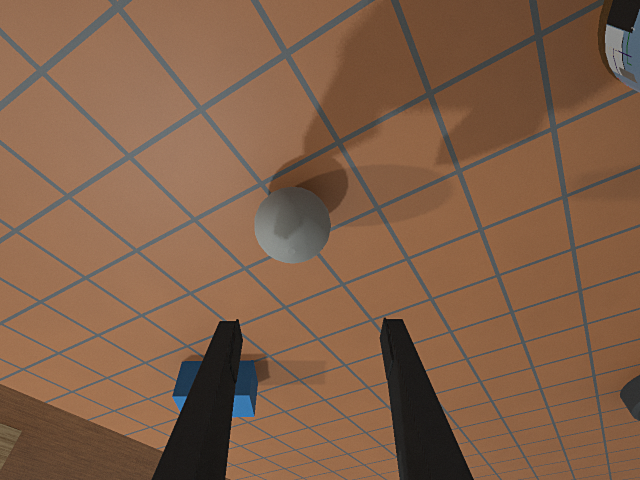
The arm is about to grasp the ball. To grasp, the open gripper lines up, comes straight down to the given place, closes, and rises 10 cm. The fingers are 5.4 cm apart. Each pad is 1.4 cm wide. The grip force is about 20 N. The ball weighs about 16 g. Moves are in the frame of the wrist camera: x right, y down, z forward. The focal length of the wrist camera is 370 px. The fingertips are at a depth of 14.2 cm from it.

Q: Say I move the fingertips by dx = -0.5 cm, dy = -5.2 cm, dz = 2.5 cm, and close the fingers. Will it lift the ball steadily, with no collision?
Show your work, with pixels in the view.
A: Open fingertips: [240, 199] and [360, 199]
Their height above the table: 2.2 cm
Way in: clear.
The fingers overlap it by 1.2 cm from their tips.
They only catch its edge, so the first finger pushes it aside.
Answer: No

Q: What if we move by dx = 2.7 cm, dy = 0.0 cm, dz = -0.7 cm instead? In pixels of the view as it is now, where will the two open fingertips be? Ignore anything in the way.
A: [310, 334] and [456, 331]

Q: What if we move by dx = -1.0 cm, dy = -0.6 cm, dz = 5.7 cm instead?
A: [245, 293] and [346, 291]

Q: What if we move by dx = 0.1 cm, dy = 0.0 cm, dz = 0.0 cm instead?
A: [243, 329] and [383, 327]

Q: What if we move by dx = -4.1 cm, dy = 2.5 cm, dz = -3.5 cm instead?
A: [72, 446] and [260, 442]

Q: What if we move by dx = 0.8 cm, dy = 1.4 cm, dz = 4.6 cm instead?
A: [275, 335] and [381, 334]

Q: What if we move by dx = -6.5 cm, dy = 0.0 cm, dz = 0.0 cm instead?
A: [70, 329] and [212, 327]

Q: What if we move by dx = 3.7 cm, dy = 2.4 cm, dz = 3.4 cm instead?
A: [335, 362] and [447, 360]

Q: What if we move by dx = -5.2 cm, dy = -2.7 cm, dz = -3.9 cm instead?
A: [22, 265] and [218, 263]
